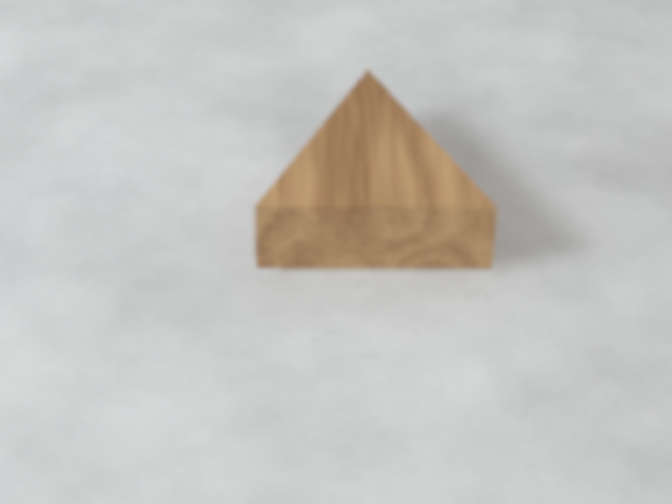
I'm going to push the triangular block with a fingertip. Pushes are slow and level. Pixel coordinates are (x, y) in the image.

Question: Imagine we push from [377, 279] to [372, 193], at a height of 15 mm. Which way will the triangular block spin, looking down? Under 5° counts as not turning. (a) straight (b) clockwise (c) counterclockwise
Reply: a

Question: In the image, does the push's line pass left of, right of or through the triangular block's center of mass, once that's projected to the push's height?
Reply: Through it

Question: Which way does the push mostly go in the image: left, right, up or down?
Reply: up
